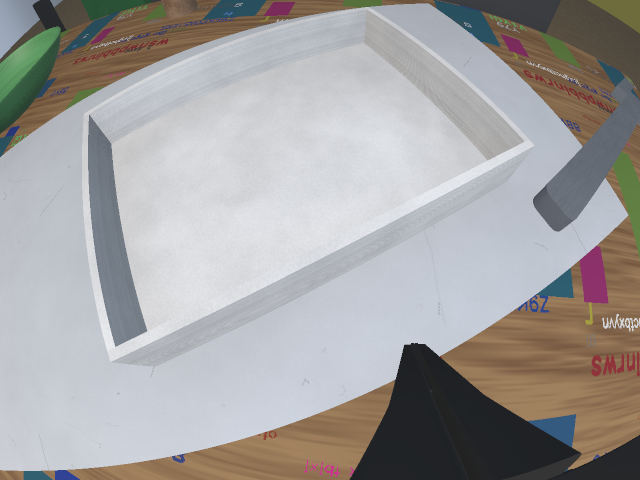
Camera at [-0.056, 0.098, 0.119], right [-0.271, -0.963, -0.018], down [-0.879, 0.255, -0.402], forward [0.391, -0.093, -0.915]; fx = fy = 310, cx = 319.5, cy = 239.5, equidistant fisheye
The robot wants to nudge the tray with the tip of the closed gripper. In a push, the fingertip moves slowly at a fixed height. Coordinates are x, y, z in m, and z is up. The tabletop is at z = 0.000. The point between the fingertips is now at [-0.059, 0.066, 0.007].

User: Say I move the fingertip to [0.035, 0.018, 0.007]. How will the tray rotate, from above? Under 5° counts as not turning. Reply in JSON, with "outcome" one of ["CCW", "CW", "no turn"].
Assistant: {"outcome": "CCW"}

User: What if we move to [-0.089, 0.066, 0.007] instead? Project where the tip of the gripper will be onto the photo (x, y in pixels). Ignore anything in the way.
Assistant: [435, 423]

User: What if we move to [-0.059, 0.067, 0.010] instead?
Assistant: [410, 351]
